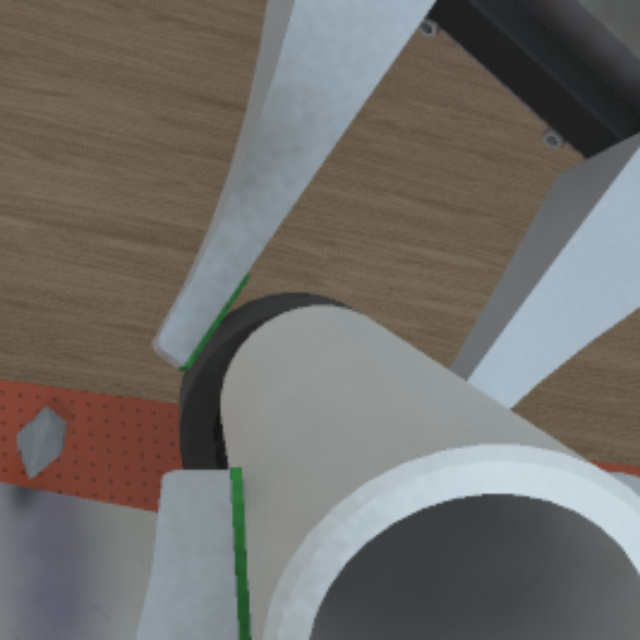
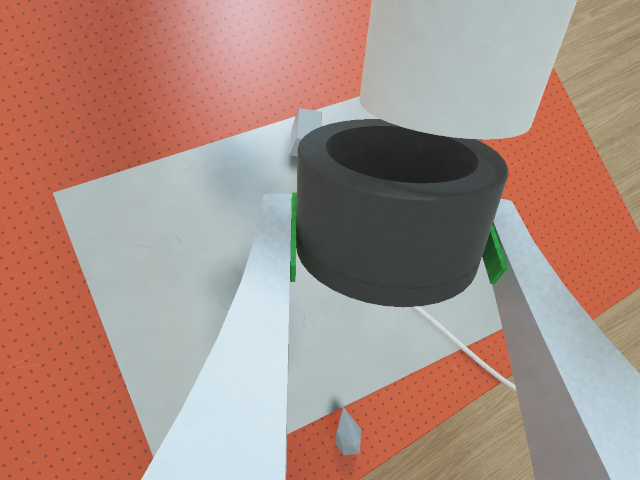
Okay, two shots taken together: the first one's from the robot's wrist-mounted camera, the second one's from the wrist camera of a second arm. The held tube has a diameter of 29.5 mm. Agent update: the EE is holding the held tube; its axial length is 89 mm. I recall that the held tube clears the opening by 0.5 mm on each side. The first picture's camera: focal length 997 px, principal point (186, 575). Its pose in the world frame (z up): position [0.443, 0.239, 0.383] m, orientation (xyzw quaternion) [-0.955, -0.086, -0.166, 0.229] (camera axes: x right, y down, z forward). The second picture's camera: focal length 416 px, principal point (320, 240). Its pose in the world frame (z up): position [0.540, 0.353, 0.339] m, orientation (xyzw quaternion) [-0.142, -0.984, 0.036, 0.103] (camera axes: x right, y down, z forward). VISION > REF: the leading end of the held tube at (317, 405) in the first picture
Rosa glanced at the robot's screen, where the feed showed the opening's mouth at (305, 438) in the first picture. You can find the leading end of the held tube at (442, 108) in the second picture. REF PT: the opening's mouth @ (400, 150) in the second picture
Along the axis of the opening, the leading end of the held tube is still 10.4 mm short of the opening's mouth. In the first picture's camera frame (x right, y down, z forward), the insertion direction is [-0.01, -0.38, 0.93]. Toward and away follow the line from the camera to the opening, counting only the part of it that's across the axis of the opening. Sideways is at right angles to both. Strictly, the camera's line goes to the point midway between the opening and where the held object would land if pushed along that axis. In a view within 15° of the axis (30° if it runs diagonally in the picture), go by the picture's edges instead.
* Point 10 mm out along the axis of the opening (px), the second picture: (408, 100)
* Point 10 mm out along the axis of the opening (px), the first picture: (313, 455)
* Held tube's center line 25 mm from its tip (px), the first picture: (341, 443)
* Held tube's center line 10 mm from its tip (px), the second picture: (457, 47)
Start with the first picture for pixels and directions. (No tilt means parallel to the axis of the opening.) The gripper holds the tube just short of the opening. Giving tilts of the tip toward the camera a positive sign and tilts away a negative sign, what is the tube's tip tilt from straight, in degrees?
-2°
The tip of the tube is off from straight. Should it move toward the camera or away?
toward
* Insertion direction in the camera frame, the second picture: [-0.05, 0.83, 0.55]
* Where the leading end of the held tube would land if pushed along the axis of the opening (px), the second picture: (431, 163)
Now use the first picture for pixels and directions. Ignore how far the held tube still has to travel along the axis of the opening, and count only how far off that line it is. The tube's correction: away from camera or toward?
Away from the camera.
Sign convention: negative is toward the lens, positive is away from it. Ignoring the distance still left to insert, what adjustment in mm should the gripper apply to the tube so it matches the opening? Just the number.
7
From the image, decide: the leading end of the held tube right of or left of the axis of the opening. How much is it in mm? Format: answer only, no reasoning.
4 mm right
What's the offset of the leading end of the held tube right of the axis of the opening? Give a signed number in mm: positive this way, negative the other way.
4
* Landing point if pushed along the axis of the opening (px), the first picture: (308, 391)
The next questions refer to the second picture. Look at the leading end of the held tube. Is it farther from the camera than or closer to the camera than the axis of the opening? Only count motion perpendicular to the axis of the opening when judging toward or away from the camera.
Closer
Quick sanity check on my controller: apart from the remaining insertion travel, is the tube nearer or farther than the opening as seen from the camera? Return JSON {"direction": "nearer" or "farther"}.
{"direction": "nearer"}
